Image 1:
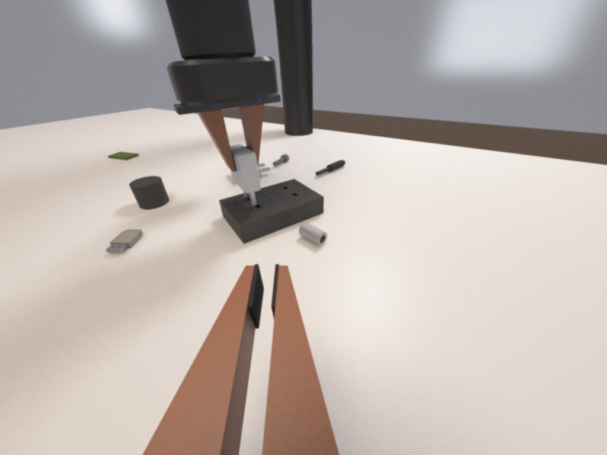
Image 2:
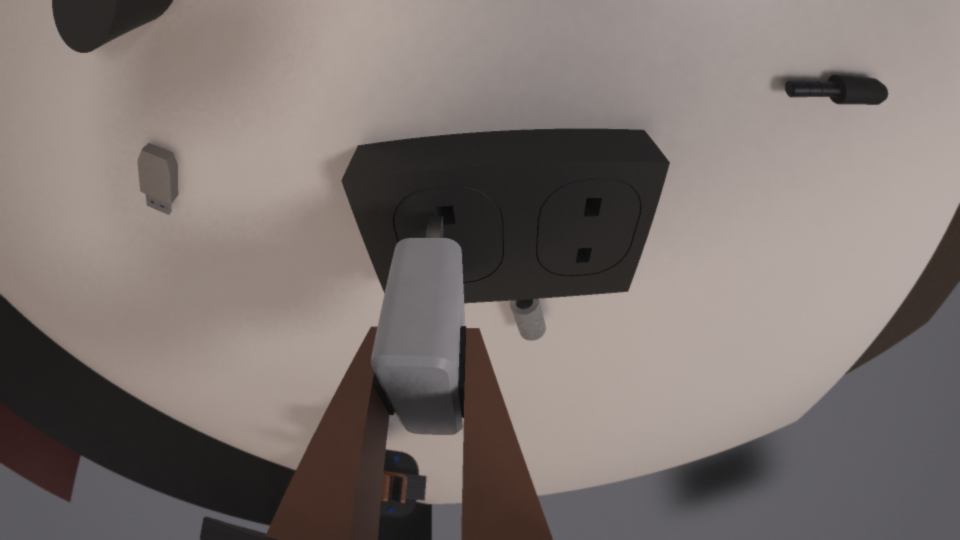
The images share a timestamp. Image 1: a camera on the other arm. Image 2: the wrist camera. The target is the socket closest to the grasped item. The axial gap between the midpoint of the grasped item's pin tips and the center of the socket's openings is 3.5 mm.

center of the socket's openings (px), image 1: [253, 202]
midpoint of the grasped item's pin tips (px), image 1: [250, 200]
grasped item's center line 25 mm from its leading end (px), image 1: [245, 178]
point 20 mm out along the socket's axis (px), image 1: [251, 185]
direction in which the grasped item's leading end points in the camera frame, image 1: [0.06, 0.83, 0.56]
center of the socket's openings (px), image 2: [450, 240]
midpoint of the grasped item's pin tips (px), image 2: [439, 249]
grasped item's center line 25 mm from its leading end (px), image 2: [432, 310]
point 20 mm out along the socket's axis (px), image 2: [448, 287]
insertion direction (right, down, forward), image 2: [-0.03, -0.74, 0.67]
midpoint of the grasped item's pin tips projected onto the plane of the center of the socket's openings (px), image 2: [439, 242]
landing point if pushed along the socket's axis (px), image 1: [250, 203]
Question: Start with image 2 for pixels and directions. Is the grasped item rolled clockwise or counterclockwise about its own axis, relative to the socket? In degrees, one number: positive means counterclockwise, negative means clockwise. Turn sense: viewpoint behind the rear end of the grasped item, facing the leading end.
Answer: -4
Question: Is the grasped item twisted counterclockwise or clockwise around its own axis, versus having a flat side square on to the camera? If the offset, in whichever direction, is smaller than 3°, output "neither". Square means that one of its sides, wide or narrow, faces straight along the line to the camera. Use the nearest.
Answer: counterclockwise
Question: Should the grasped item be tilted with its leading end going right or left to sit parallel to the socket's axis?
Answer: left
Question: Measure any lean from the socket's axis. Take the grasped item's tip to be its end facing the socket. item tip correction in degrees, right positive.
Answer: -2
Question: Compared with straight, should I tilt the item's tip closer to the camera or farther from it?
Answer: Closer to the camera.
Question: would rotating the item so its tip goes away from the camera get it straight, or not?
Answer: no
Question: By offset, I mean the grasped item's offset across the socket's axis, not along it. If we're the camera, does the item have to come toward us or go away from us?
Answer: toward us
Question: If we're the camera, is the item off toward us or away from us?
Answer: away from us
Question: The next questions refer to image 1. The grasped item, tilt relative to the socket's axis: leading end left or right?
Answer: right
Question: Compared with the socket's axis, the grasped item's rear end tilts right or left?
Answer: left
